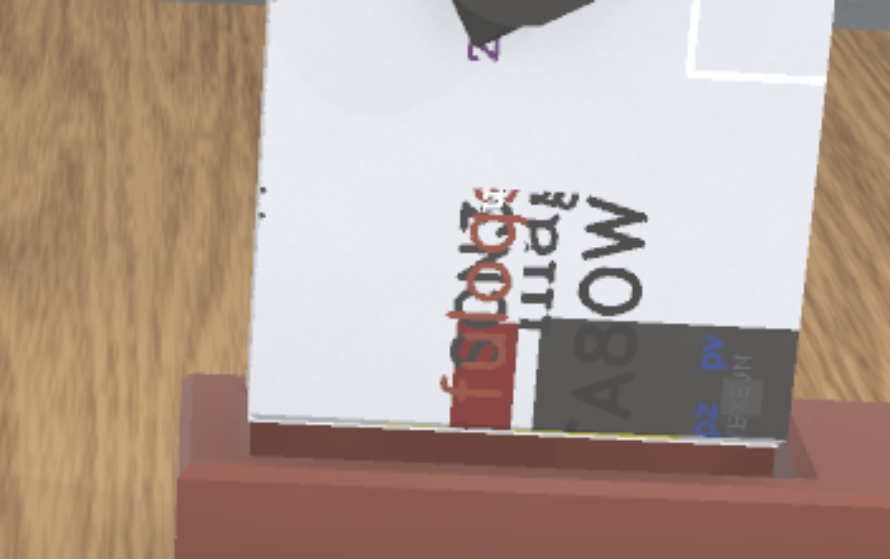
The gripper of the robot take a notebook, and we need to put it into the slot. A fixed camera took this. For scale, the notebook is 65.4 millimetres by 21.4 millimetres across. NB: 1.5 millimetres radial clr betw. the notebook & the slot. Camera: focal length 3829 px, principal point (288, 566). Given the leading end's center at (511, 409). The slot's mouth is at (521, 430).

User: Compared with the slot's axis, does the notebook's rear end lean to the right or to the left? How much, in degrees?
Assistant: 0 deg
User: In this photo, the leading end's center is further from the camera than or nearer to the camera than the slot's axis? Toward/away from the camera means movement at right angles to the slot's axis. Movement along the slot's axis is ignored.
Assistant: Nearer
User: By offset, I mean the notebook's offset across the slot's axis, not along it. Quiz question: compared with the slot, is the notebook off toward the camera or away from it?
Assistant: Toward it
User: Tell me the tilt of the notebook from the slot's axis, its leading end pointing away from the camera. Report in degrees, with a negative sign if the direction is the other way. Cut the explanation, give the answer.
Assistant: 0
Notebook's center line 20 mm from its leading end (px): (524, 253)
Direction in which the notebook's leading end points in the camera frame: [-0.06, 0.93, 0.35]
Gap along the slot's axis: 0.0055 m
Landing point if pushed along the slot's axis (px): (508, 451)
